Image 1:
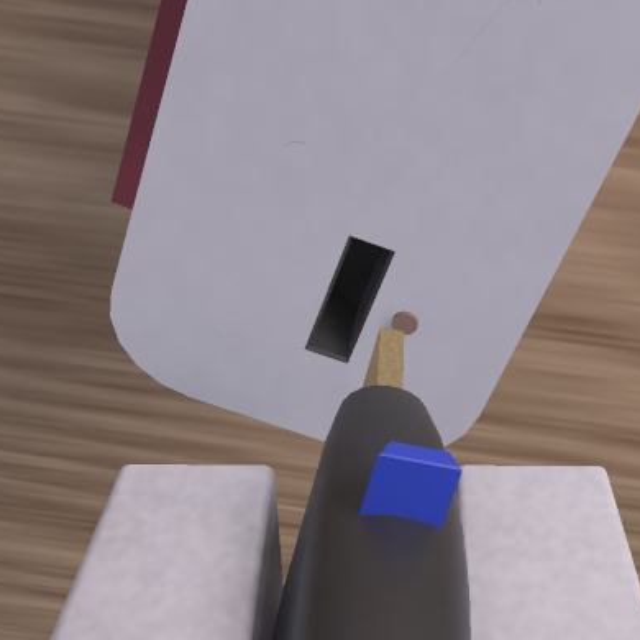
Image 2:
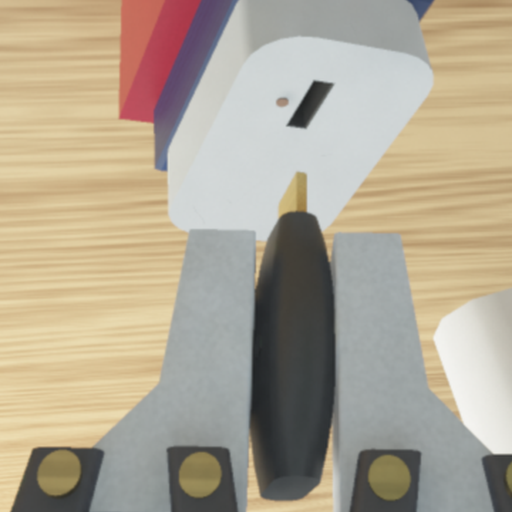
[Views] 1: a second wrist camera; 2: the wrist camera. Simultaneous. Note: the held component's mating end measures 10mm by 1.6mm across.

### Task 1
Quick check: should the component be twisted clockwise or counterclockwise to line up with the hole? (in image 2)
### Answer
clockwise

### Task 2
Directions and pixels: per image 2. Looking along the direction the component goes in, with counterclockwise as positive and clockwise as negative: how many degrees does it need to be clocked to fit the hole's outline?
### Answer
-5°

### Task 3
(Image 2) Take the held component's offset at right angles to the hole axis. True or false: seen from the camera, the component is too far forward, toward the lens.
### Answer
False

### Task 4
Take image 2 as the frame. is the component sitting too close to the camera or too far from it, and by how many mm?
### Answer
too far from the camera, 3 mm

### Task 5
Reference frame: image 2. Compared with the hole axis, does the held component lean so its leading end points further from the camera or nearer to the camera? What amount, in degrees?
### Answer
nearer, 1 deg

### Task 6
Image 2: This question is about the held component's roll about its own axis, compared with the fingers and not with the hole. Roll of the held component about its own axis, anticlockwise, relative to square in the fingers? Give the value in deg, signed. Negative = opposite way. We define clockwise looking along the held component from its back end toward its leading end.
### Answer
-14

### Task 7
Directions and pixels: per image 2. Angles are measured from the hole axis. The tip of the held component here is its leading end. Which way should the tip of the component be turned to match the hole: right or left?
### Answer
Left

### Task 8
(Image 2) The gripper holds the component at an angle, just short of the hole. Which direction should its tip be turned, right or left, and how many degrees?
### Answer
Left, 7 degrees
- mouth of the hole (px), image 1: (348, 301)
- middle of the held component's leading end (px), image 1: (375, 383)
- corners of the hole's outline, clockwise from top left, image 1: (351, 239), (390, 253), (345, 359), (309, 347)
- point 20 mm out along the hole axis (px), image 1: (297, 495)
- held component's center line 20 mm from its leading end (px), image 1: (362, 623)
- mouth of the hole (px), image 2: (309, 105)
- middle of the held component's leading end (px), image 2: (292, 188)
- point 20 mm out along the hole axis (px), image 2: (326, 218)
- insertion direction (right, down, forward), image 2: [-0.11, -0.74, 0.67]
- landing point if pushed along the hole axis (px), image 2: (283, 119)
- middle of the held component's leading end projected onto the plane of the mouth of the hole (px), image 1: (399, 270)

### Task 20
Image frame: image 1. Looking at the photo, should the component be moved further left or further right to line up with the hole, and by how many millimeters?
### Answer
Further left, 3 mm

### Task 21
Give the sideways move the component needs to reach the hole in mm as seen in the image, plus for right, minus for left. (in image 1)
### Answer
-3 mm

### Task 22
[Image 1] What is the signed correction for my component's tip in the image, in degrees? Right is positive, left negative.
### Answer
6°

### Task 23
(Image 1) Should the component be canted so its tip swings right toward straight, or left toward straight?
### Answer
Right
